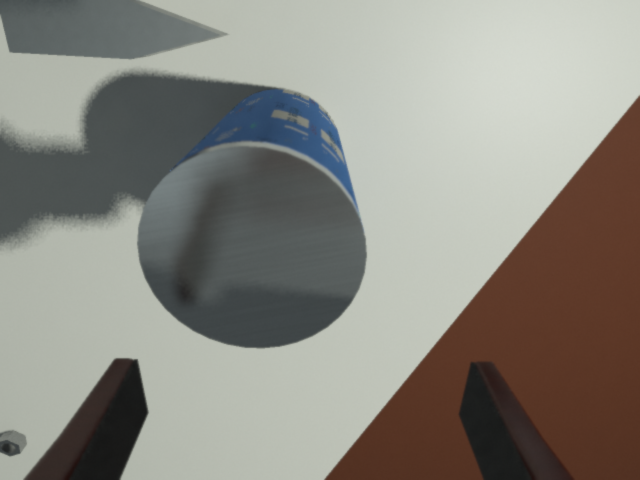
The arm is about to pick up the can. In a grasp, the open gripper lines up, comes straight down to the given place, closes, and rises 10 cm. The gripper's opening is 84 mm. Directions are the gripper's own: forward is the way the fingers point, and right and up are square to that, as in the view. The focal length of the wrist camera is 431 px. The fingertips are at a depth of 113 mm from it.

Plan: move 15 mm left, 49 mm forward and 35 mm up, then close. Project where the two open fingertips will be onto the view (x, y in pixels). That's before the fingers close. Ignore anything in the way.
[133, 194] and [389, 199]

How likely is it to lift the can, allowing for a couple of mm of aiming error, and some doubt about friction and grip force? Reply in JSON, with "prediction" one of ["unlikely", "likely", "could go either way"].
{"prediction": "likely"}

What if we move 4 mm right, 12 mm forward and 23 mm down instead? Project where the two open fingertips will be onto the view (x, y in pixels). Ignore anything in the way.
[181, 413] and [452, 415]

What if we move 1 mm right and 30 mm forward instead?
[180, 316] and [438, 319]

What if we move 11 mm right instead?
[187, 388] and [505, 390]
